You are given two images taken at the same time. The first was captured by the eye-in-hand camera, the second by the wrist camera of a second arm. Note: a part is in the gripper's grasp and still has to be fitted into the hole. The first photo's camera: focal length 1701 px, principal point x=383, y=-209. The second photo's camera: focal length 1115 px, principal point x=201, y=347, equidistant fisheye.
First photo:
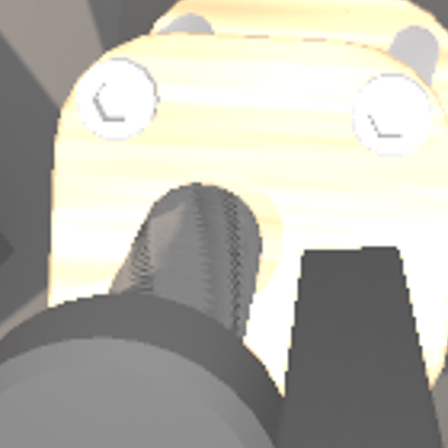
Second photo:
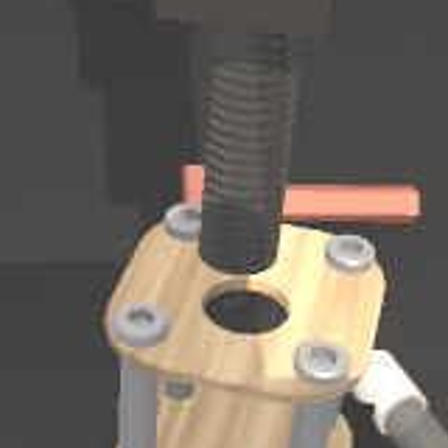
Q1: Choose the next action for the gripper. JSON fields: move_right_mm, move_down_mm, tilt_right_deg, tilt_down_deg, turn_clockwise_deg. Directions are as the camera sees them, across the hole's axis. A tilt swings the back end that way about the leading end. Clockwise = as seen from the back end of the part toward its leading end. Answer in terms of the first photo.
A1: {"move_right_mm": -0.1, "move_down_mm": 1.7, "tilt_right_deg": -5, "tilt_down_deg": 0, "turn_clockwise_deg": 0}
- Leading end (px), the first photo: x=201, y=243
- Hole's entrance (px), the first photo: x=217, y=238
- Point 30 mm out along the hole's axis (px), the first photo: x=136, y=365
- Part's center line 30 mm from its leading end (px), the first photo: x=153, y=377
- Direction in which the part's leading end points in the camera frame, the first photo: [-0.01, -0.01, 1.00]
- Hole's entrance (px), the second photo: x=246, y=305
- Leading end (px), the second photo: x=237, y=255
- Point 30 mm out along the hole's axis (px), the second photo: x=267, y=96
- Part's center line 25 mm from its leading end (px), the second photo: x=256, y=65
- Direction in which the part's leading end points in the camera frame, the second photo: [-0.07, 0.80, 0.59]
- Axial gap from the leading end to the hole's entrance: 7.5 mm
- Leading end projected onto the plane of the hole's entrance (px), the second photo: x=233, y=303
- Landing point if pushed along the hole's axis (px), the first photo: x=218, y=217
